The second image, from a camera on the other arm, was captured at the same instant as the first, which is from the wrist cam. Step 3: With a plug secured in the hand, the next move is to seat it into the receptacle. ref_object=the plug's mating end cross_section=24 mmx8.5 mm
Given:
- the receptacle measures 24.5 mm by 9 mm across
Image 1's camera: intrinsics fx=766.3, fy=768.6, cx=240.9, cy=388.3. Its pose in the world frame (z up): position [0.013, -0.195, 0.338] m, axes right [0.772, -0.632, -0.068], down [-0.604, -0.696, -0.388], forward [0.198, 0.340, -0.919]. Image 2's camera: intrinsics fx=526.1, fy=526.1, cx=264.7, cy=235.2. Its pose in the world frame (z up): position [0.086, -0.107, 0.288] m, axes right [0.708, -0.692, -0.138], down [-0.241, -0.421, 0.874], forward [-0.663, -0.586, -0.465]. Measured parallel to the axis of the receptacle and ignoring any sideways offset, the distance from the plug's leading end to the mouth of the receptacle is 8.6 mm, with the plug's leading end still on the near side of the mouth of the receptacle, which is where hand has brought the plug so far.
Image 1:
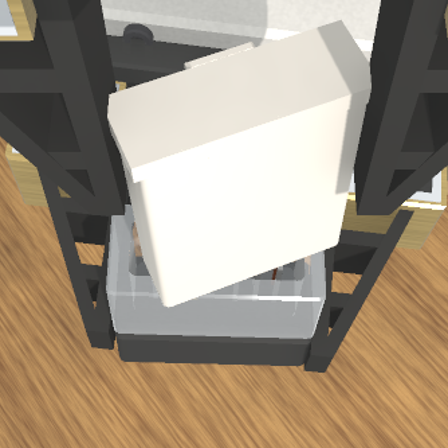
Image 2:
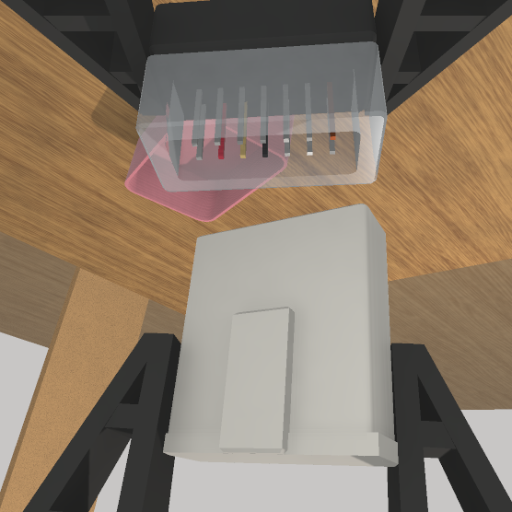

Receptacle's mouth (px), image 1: (217, 250)
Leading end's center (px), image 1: (241, 250)
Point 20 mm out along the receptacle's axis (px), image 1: (223, 155)
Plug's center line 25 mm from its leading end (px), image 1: (241, 108)
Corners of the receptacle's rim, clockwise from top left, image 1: (131, 220), (303, 226), (305, 281), (128, 275)
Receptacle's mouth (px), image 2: (264, 157)
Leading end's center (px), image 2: (288, 234)
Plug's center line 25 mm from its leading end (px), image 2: (276, 436)
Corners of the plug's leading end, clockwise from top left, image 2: (194, 235), (365, 200), (387, 233), (227, 261)
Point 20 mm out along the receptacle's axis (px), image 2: (262, 301)
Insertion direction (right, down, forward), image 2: [0.01, -0.88, 0.48]
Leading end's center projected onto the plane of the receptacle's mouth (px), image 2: (287, 180)
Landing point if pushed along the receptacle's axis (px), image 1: (237, 284)
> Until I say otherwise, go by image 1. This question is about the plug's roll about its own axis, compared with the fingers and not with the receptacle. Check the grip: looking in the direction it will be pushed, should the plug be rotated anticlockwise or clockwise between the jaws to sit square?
It should be rotated clockwise between the jaws.
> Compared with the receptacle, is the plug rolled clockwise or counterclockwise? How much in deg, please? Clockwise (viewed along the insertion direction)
Counterclockwise, 23°
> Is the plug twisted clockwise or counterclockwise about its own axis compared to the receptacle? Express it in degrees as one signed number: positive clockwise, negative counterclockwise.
-23
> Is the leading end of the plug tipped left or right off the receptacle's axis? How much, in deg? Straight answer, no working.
Right, 3°
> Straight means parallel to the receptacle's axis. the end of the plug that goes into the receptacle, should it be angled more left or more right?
left
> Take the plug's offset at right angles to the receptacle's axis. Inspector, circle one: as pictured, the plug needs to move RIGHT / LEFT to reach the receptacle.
Left
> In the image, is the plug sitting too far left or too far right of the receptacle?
Right
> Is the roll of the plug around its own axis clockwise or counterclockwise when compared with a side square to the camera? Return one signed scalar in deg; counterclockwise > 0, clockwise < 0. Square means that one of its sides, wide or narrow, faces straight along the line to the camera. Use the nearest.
23
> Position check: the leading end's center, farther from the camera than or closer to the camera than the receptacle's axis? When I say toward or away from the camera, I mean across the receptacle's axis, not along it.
Closer
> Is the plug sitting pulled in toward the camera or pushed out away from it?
Pulled in toward the camera, 5 mm.
